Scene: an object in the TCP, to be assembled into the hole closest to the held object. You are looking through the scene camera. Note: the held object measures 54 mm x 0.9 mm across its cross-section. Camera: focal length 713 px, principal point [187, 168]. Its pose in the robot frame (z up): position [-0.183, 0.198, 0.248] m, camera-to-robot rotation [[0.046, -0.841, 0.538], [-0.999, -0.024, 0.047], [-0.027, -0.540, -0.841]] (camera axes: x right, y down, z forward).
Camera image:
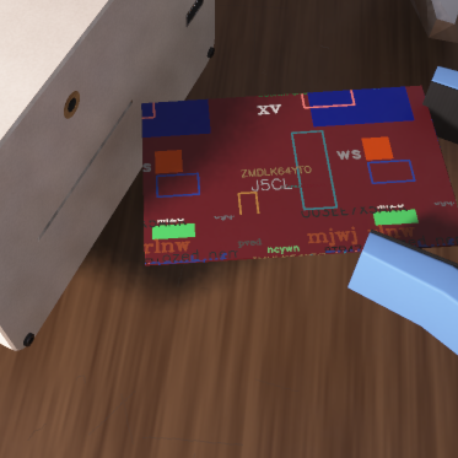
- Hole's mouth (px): [88, 166]
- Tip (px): [143, 178]
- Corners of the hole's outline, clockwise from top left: [131, 100], [131, 104], [40, 239], [38, 236]
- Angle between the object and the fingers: 30°
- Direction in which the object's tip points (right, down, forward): [-1.00, 0.06, 0.00]
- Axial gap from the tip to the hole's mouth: 19.5 mm
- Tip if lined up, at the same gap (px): [145, 190]

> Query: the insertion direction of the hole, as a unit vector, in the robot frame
[0.41, 0.91, 0.00]

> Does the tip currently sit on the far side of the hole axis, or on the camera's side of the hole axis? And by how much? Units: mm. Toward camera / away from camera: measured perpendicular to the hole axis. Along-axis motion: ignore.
6.0 mm to the camera's side

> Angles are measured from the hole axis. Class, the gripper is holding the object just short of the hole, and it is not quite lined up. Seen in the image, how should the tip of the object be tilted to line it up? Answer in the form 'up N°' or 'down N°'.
up 26°

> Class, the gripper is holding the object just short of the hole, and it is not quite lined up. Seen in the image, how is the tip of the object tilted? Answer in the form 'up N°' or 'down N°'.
down 26°

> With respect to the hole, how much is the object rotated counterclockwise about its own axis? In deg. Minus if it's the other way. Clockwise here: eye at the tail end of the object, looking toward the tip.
0

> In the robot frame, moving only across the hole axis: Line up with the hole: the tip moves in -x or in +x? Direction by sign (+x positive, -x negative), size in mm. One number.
0.2

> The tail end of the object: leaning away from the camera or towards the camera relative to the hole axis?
Away

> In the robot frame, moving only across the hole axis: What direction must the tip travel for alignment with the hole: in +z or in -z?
-z
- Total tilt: 30°
